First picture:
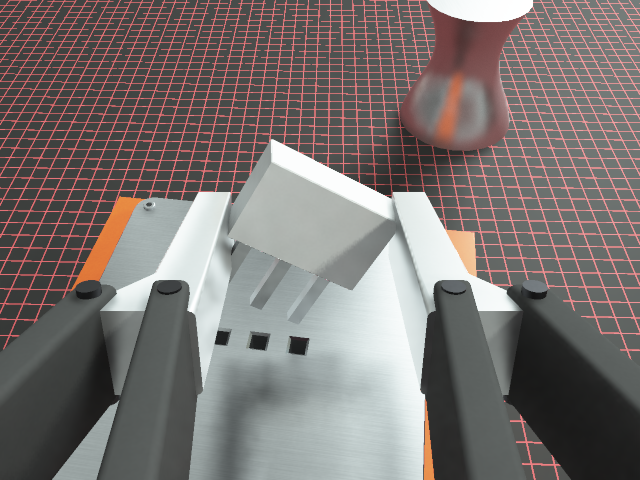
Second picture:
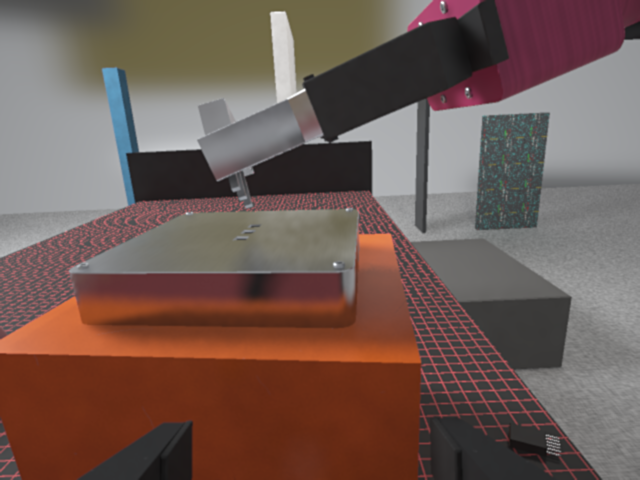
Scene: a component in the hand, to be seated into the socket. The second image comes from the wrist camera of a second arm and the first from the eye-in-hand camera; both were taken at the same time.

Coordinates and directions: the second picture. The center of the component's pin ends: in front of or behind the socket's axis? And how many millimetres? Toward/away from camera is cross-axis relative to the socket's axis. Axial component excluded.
Behind, 0.4 mm

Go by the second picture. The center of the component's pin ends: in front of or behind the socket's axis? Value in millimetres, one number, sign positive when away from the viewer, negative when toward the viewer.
0.4

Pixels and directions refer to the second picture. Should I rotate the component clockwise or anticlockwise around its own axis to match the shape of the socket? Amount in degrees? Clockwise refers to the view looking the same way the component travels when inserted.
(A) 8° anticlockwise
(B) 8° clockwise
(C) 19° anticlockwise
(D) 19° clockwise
B

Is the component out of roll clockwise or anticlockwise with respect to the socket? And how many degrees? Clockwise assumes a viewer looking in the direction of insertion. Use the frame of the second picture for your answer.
Anticlockwise, 8°

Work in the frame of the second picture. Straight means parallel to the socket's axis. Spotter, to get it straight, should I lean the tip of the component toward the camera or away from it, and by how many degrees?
Away from the camera, 33°

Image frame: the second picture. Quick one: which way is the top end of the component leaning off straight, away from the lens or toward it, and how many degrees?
Away from the lens, 33°

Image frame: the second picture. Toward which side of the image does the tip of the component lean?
Right
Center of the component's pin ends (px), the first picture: [255, 303]
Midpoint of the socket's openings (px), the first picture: [258, 341]
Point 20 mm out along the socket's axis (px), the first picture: [253, 300]
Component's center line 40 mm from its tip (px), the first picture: [328, 194]
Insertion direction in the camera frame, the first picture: [0.00, 0.69, 0.73]
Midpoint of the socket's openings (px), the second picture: [248, 231]
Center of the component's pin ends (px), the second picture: [242, 198]
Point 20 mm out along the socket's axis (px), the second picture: [244, 192]
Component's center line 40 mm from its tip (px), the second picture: [224, 128]
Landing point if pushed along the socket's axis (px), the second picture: [246, 231]
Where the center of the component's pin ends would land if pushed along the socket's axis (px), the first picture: [259, 338]

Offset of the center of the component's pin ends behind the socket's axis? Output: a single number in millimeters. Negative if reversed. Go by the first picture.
1.0

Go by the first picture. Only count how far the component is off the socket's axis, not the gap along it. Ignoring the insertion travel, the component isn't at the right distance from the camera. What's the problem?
It's too far from the camera.
